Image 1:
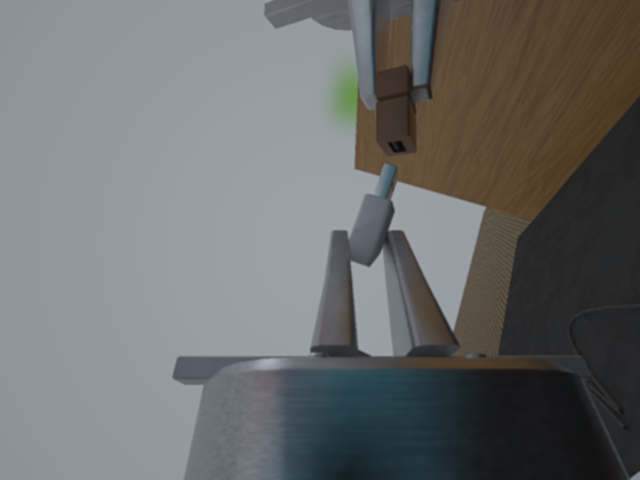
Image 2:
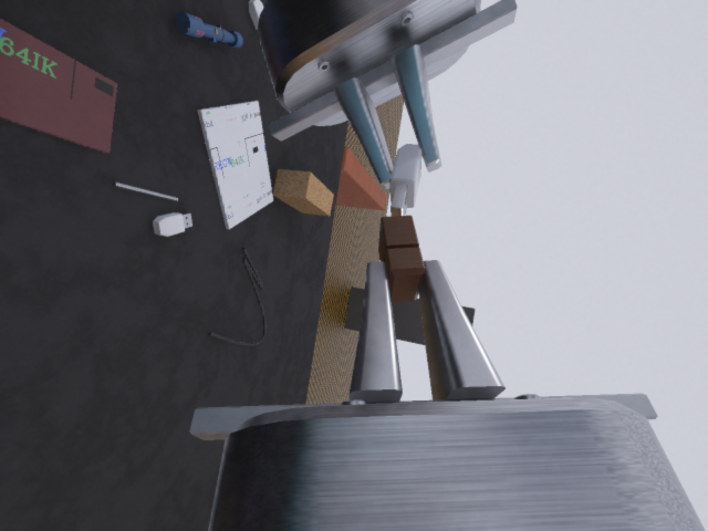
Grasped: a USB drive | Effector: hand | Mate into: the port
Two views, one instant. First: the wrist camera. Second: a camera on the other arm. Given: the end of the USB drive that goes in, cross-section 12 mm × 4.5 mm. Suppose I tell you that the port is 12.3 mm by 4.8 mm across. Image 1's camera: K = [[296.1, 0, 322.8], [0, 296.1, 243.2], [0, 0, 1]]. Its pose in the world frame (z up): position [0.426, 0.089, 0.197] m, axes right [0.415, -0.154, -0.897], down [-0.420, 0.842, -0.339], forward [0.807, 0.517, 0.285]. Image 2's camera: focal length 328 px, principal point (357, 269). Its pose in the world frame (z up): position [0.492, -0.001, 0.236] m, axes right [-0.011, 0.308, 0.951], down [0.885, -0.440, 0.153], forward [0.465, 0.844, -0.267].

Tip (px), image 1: (391, 170)
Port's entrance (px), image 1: (397, 147)
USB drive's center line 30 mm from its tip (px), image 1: (364, 249)
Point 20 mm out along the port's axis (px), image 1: (398, 203)
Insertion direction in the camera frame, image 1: [-0.01, -1.00, 0.02]
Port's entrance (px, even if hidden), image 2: (394, 234)
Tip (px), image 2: (396, 218)
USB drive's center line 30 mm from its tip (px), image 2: (409, 163)
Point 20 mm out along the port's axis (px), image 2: (387, 197)
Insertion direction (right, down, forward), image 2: [0.07, 0.80, -0.59]
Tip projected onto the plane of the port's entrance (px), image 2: (399, 233)
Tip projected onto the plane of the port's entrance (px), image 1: (391, 147)

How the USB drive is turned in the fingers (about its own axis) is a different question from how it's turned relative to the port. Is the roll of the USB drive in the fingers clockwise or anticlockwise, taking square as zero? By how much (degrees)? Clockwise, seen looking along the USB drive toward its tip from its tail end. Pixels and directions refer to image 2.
Anticlockwise, 18°

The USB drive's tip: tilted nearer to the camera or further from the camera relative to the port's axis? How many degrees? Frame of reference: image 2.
Further, 4°

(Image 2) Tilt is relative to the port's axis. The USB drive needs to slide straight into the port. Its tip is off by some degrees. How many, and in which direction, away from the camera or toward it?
4 degrees, away from the camera.

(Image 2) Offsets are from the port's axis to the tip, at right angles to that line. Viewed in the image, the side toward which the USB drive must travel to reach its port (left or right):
Left

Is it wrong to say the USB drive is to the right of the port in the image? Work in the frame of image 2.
No

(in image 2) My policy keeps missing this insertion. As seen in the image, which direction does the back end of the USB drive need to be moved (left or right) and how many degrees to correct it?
Left, 19 degrees

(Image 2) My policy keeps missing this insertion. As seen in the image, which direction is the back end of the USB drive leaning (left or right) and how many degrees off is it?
Right, 19 degrees

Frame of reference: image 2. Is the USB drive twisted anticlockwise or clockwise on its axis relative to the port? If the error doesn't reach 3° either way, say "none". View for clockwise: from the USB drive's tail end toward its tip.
Clockwise
